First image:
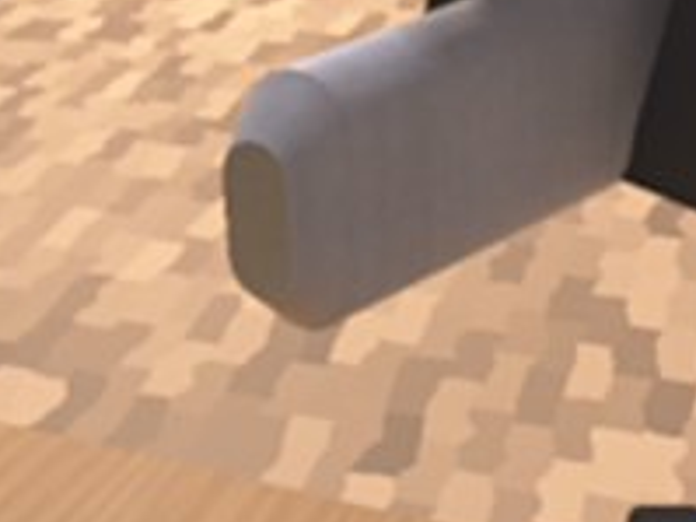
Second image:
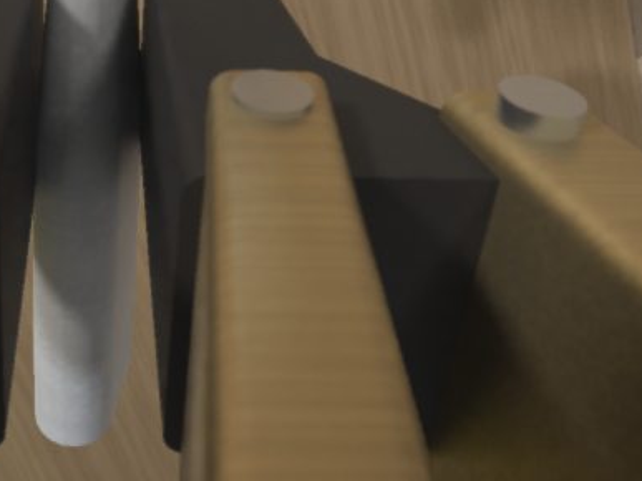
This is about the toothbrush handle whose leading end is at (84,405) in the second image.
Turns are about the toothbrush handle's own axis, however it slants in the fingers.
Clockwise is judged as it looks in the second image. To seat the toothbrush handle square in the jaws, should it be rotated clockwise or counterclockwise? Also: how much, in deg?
16° counterclockwise
